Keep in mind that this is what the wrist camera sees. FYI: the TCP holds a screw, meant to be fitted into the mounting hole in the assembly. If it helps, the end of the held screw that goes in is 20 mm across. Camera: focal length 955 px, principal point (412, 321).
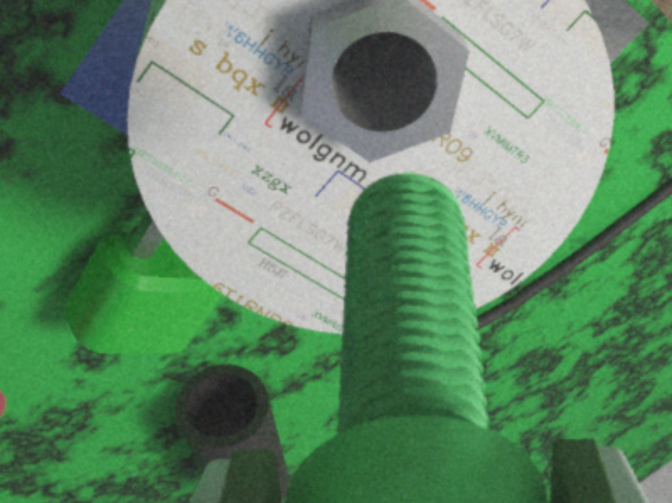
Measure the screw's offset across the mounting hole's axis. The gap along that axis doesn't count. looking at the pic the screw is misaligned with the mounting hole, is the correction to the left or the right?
to the right
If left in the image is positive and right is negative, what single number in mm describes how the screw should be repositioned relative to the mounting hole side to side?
-2 mm
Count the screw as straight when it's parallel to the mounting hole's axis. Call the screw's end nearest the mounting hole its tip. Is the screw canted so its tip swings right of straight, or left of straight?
Right
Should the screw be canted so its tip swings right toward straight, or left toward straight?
Left
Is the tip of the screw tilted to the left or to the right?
The tip is tilted to the right.
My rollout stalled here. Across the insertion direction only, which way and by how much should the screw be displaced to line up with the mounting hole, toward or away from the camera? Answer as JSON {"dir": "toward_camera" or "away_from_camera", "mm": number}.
{"dir": "toward_camera", "mm": 7}
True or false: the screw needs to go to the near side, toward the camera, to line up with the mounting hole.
True
